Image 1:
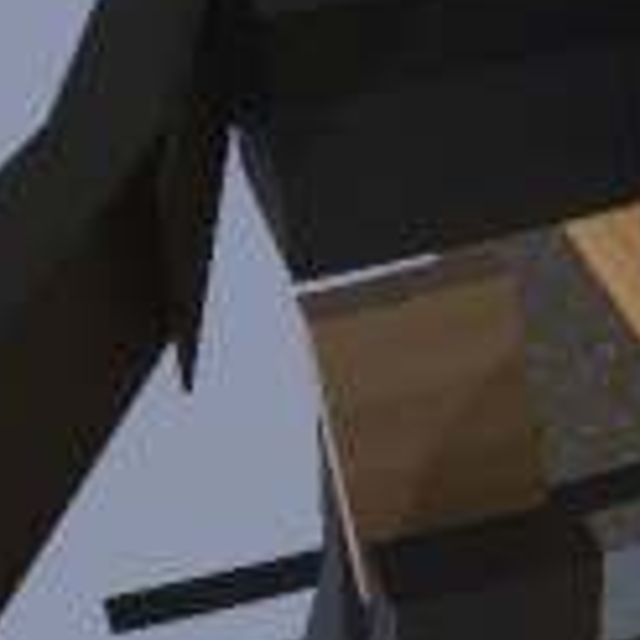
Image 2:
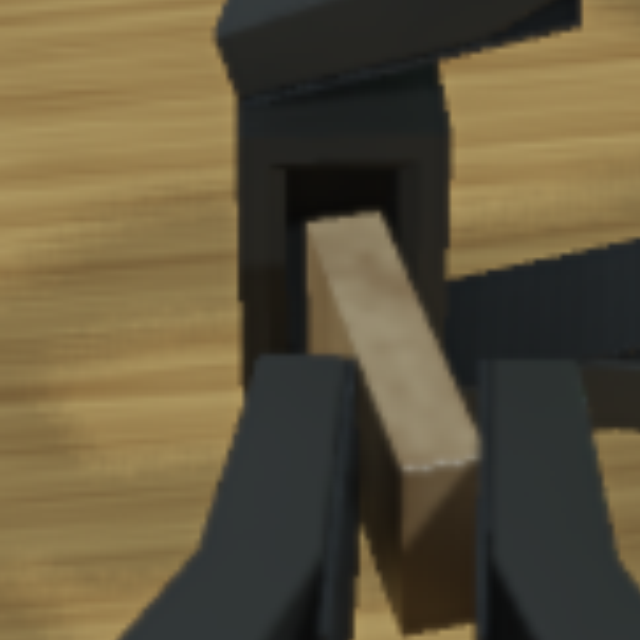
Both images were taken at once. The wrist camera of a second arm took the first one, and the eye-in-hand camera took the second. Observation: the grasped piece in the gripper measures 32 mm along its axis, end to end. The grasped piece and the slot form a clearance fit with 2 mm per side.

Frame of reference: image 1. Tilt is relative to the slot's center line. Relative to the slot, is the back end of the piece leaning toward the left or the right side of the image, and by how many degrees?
Toward the right side, 5 degrees

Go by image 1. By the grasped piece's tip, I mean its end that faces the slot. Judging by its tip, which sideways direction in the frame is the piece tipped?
Left

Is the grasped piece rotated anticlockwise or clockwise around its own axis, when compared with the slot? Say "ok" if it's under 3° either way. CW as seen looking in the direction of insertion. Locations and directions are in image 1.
ok

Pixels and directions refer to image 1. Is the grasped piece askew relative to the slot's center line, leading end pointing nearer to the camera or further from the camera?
further

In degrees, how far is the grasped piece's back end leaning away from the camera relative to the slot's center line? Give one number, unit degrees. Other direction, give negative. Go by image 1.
-9
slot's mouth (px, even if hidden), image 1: (443, 184)
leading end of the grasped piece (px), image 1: (401, 285)
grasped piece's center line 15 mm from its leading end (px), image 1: (429, 431)
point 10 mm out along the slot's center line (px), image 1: (451, 280)
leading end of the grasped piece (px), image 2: (343, 300)
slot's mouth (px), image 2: (343, 279)
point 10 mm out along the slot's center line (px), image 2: (349, 342)
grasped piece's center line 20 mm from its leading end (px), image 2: (401, 446)
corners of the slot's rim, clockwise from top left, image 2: (286, 180), (401, 178), (397, 372), (288, 375)
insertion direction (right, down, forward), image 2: [-0.13, -0.48, 0.87]
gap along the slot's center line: 9.6 mm
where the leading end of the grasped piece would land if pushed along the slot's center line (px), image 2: (338, 240)
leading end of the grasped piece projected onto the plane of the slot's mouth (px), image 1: (392, 192)
